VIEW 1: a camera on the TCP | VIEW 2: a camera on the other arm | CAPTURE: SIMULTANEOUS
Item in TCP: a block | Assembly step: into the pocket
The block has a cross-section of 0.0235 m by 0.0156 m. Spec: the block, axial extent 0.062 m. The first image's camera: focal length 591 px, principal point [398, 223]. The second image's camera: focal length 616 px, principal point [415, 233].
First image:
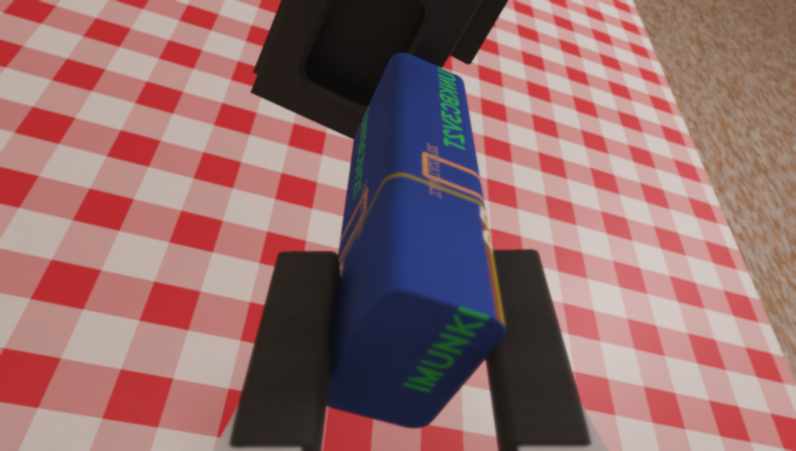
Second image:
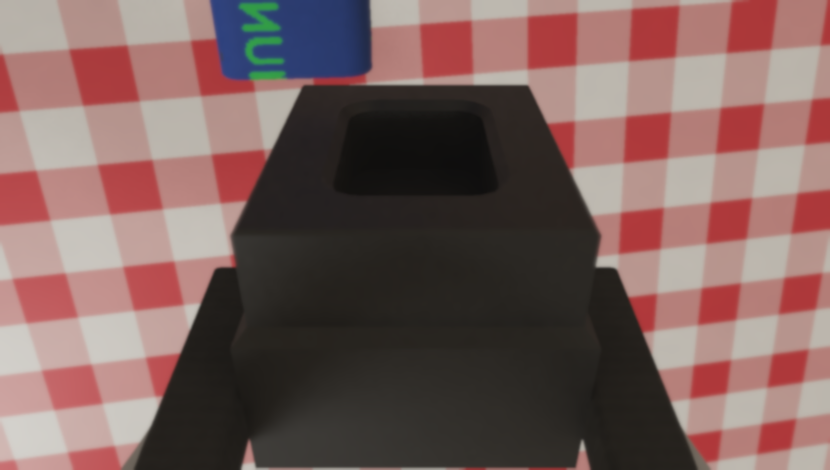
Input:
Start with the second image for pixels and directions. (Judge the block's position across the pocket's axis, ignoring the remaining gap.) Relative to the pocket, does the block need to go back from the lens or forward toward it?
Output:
Forward toward the lens, 6.6 mm.
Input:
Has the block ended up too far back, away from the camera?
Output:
Yes
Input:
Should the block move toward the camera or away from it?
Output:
toward
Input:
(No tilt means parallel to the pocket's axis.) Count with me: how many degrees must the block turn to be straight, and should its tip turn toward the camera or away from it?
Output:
2 degrees, away from the camera.
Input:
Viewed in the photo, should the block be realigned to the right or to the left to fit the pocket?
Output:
Right
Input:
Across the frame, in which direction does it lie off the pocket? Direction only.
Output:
left
